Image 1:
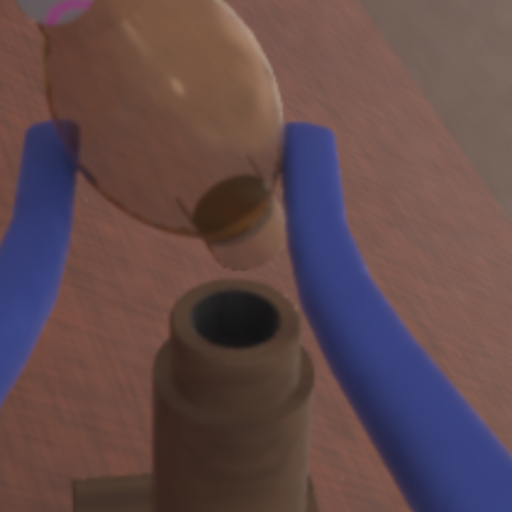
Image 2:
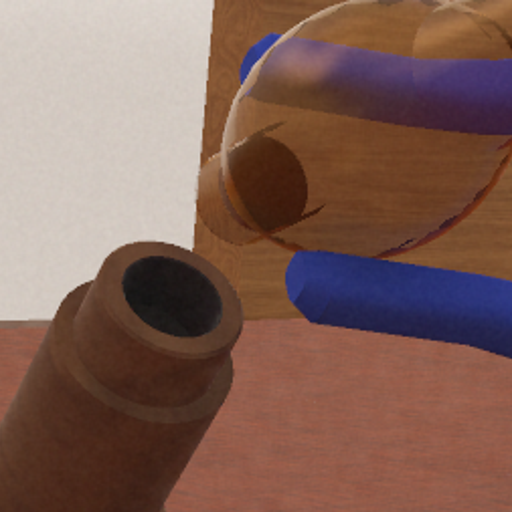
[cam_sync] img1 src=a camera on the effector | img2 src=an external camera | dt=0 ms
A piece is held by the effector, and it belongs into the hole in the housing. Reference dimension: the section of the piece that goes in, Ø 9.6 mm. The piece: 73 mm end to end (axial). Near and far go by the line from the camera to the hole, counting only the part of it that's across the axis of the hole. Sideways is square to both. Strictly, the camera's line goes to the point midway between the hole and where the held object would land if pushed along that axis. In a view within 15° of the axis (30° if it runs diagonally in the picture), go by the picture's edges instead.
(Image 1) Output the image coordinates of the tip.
(251, 239)
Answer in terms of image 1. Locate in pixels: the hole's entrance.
(235, 318)
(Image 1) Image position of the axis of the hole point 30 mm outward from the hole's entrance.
(243, 110)
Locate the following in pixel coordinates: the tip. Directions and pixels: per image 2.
(234, 199)
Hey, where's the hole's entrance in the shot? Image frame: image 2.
(172, 296)
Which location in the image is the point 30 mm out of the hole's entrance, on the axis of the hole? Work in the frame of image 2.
(285, 88)
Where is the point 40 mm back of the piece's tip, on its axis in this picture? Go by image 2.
(478, 74)
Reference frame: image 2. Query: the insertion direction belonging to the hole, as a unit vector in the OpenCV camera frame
[-0.30, 0.57, 0.76]
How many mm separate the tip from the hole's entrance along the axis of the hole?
13.3 mm
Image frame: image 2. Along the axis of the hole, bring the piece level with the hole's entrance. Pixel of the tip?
(185, 288)
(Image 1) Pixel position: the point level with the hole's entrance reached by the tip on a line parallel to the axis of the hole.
(248, 328)
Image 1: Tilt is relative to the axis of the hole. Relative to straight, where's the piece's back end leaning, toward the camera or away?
It's leaning toward the camera.
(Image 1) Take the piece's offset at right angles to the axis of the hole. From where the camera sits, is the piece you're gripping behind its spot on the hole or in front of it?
In front
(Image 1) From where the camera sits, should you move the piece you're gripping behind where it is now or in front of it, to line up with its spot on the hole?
Behind
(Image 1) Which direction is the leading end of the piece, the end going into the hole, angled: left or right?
right
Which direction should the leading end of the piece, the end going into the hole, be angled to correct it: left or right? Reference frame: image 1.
left
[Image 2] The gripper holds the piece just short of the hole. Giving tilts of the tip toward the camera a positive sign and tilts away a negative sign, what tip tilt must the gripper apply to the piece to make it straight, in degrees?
+19°
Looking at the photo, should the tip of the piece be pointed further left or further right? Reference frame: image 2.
It should be pointed further right.
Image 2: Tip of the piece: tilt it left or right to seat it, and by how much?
Right by 20°
